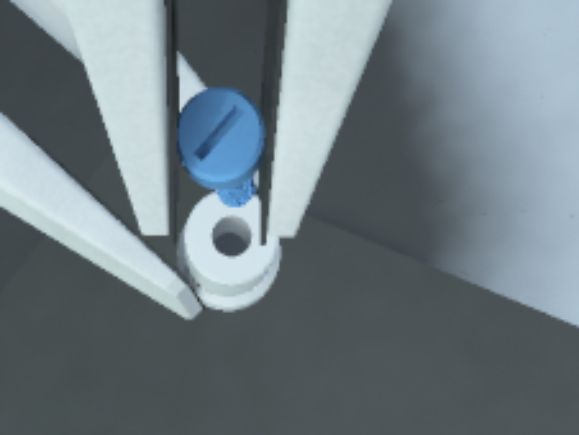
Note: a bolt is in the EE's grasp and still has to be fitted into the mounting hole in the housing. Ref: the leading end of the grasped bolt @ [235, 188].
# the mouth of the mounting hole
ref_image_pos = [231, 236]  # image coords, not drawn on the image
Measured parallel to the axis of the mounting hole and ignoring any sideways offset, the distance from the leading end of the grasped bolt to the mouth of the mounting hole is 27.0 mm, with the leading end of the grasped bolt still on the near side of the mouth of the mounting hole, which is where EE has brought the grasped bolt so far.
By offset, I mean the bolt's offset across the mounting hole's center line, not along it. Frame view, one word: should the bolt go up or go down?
down
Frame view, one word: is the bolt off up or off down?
up
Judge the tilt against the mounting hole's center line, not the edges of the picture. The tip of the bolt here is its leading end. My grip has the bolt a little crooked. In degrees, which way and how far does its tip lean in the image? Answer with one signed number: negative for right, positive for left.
-6°
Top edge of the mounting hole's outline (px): [231, 215]
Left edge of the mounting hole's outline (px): [211, 236]
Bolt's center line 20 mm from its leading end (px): [222, 146]
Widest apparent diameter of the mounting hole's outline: 41 px
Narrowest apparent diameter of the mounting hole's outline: 40 px
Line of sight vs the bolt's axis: 13 degrees
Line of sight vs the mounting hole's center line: 10 degrees
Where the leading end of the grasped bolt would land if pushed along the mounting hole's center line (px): [229, 228]
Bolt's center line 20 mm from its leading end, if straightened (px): [241, 147]
